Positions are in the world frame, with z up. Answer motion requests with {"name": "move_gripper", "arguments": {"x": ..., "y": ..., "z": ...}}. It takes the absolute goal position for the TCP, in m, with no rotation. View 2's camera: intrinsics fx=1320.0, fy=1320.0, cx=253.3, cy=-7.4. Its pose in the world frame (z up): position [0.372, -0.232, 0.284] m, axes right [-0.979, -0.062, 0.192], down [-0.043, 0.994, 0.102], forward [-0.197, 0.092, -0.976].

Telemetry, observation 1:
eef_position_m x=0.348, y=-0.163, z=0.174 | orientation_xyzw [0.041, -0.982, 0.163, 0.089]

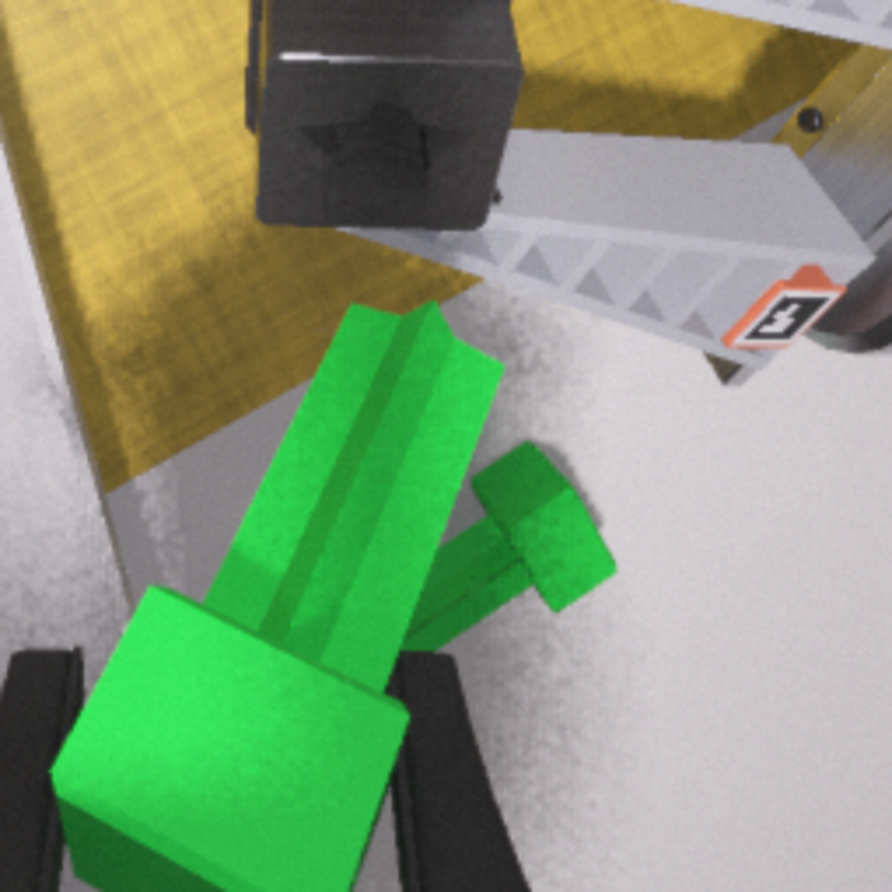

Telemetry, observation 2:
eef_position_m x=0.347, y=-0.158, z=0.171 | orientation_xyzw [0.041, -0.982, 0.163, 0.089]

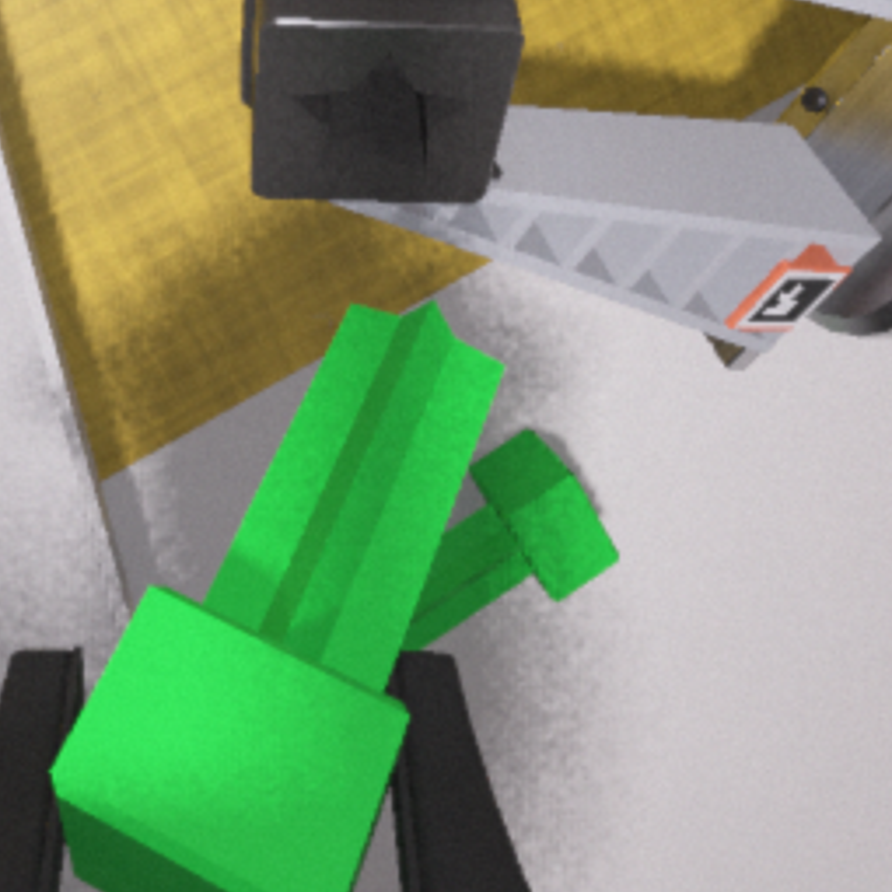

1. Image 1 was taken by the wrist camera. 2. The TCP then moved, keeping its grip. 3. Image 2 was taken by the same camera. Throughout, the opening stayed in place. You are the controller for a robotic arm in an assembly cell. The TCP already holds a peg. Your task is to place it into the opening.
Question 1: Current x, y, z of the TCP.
x=0.347, y=-0.158, z=0.171
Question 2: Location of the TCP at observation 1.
x=0.348, y=-0.163, z=0.174
